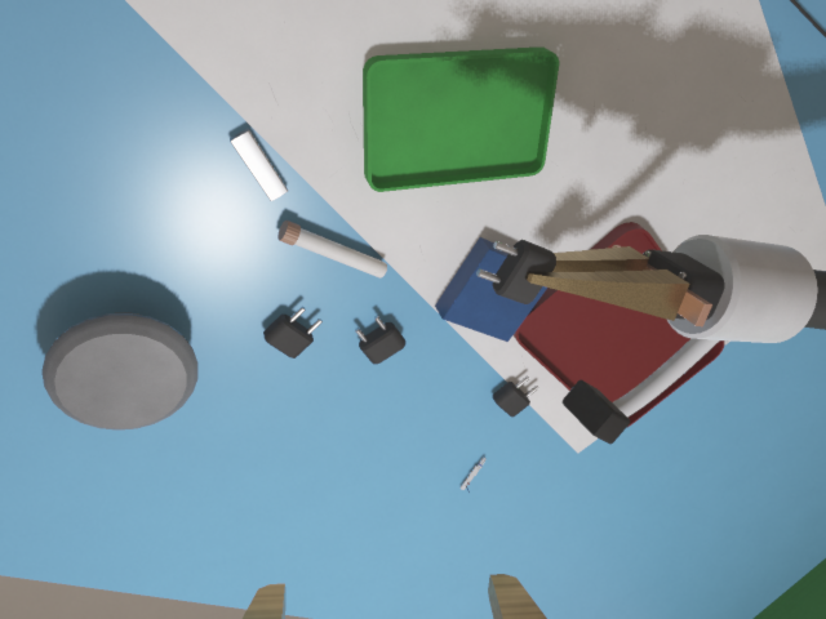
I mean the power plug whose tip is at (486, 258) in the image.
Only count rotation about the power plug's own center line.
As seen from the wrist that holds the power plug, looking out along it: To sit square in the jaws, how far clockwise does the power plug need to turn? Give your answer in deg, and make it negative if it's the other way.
+7
